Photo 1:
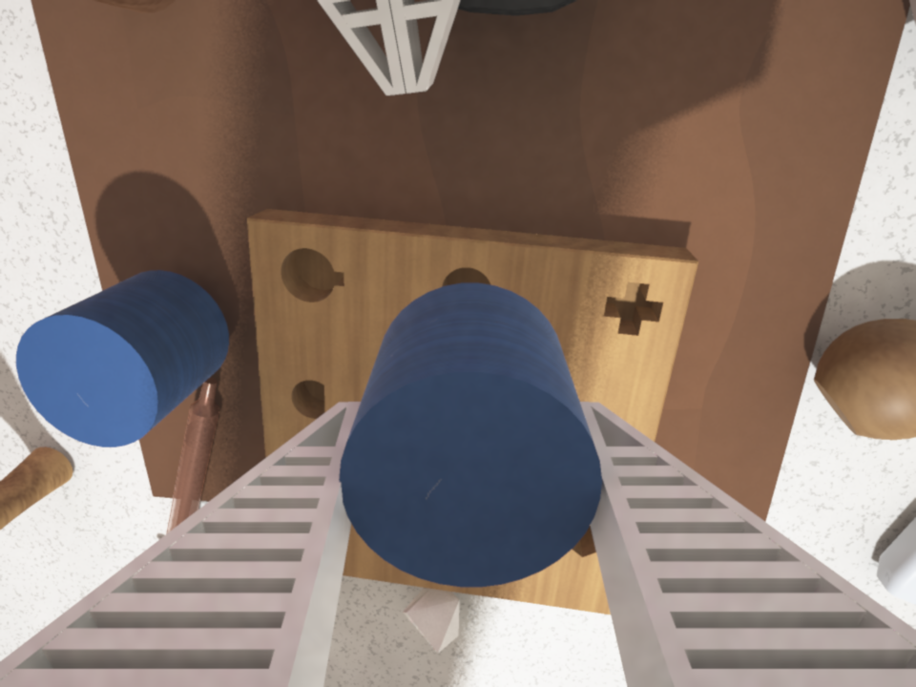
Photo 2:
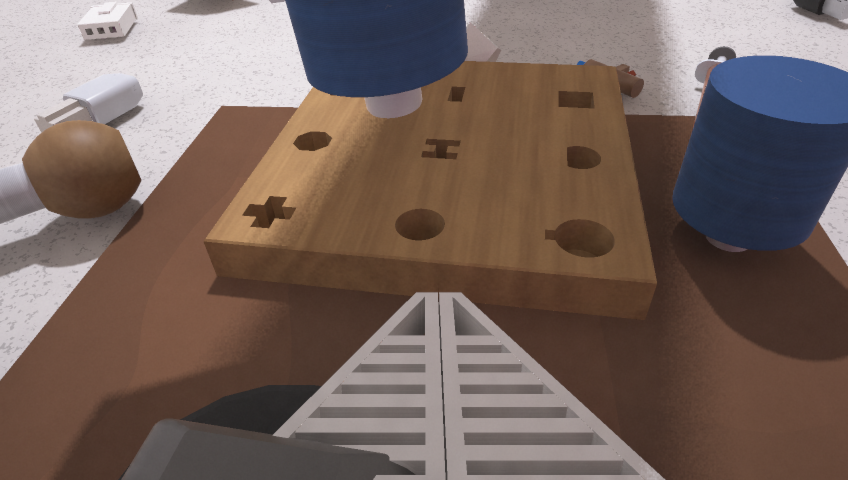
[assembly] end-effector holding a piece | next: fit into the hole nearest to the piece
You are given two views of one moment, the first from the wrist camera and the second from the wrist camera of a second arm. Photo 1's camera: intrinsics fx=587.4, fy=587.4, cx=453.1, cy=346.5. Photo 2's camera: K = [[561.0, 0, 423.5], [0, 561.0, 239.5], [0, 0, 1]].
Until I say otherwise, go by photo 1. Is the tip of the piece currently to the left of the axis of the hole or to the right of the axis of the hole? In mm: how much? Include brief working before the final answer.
Tip at (470, 348), hole at (466, 292)
Gap along the axis ≈ 35.1 mm
Pushed straight in, it lands at (483, 295)
Its miss has a component of 16.9 px to the right
Scale that way ≈ 3.77 px/mm
Offset = 16.9 / 3.77 = 4.5 mm
So: Right, 4.5 mm
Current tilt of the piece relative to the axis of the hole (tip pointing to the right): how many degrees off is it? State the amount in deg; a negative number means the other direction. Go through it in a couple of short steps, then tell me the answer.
Tip at (470, 348)
30 mm back along its center line: (470, 422)
If it were straight, that would be at (452, 421)
The difference has a component of 16.7 px to the right
At about 6.09 px/mm, that's 16.7 / 6.09 = 2.7 mm
Its tail end leans asin(2.7 / 30) = 5° that way, so its tip points to the left
So: -5
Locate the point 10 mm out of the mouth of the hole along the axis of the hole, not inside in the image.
(462, 304)
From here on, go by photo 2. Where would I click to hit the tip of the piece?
(394, 104)
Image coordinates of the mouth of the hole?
(419, 224)
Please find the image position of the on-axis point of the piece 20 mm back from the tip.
(379, 18)
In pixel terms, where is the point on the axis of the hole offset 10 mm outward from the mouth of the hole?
(418, 194)
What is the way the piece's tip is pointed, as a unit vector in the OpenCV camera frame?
[0.13, 0.76, 0.64]
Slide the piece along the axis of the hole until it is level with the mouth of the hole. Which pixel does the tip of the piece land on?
(403, 221)
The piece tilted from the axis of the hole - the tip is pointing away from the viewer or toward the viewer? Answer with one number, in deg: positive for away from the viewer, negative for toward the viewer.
-1
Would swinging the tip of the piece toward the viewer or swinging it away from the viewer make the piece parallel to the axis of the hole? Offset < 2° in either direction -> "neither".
neither
